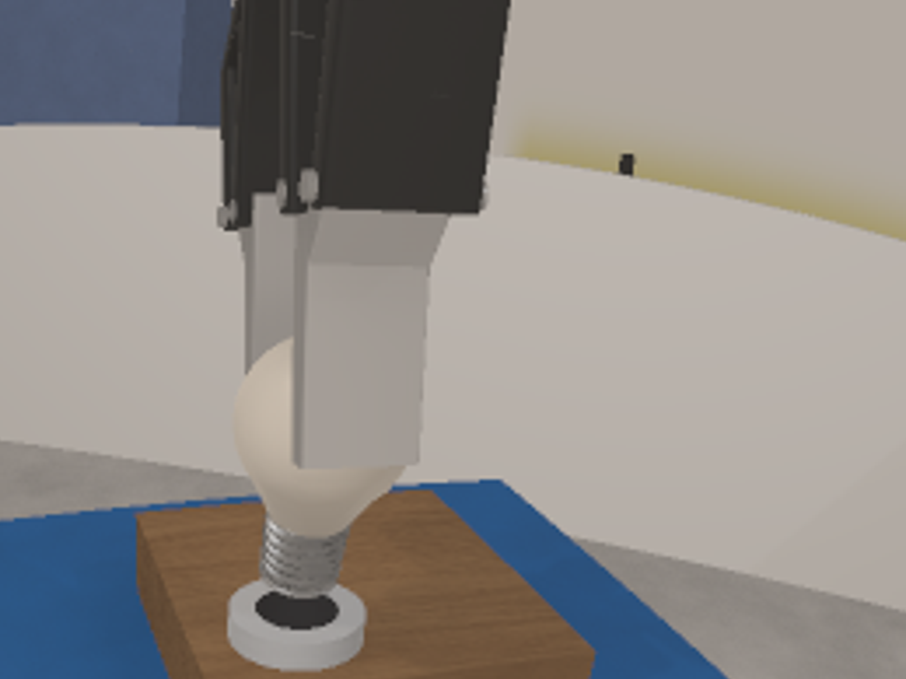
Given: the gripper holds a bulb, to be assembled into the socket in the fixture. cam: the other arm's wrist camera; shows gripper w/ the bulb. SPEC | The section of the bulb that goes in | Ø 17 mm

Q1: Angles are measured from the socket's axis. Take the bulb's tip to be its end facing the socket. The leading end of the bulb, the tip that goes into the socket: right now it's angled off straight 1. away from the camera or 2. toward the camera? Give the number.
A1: 1
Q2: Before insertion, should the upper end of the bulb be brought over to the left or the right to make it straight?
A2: left
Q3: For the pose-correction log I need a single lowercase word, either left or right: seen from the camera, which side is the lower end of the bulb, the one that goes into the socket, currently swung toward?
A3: left
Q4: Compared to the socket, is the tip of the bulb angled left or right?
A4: Left.
